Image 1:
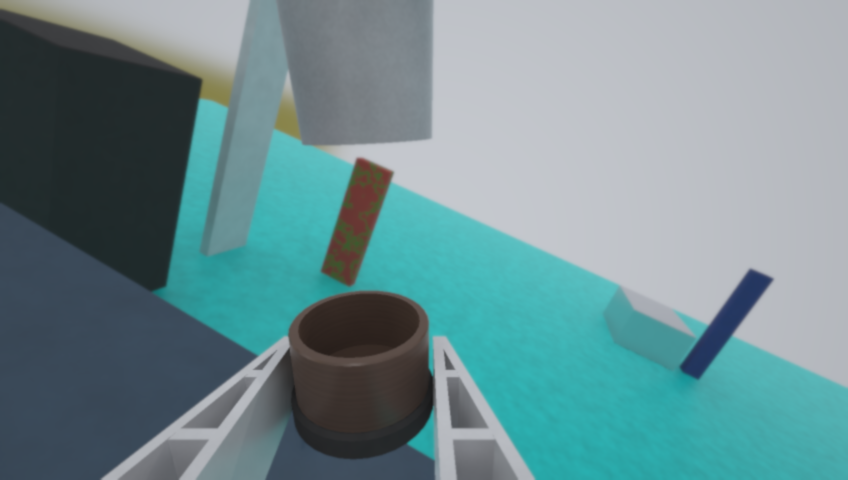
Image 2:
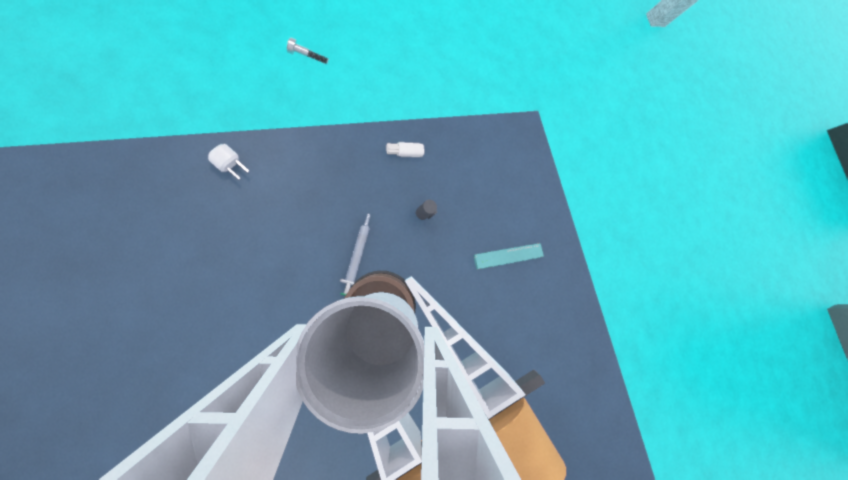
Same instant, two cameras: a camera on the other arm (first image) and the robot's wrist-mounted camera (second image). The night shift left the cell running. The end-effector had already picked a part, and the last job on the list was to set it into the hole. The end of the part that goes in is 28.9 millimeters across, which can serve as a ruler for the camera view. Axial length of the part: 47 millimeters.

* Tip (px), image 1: (368, 140)
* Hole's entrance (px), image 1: (360, 320)
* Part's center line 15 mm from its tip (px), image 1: (362, 68)
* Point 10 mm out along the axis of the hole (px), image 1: (358, 287)
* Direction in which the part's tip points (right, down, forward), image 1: [0.04, 0.95, 0.30]
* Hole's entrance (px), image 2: (377, 312)
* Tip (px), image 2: (381, 329)
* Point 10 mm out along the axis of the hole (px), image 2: (376, 315)
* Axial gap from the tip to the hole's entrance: 47.8 mm
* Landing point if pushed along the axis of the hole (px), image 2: (387, 310)
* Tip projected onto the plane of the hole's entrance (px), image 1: (377, 324)

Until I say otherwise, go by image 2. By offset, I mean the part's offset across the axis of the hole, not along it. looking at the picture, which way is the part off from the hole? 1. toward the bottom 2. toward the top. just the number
2

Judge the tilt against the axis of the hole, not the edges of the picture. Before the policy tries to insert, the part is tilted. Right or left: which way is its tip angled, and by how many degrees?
Right, 3 degrees

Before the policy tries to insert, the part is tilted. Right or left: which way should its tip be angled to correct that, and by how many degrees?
Left, 3 degrees

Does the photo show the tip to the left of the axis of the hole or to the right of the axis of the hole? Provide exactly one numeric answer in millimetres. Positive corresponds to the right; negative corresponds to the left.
5.0

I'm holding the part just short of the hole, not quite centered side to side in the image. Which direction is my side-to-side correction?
Leftward.

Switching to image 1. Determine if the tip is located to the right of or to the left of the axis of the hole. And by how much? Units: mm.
Right, 4.4 mm

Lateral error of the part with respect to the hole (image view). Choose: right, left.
Right
